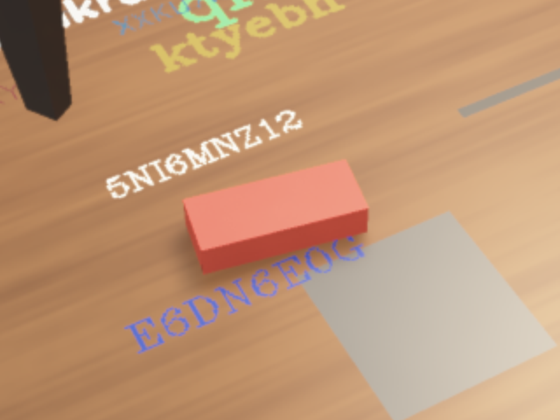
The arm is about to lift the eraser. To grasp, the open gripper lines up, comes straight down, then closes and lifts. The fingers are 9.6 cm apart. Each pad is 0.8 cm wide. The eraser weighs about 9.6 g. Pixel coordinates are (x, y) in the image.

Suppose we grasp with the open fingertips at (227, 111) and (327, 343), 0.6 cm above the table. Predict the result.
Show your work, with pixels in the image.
Way in: clear.
The fingers overlap it by 0.6 cm from their tips.
Width at the pads: 2.0 cm
Once gripped, the pads press on it head-on.
Weight: about 9.6 g
Center of mass: (275, 216), 0.1 cm horizontally from the middle of where it's gripped
The pads can hold that.
Answer: It's held firmly, and lifts cleanly.
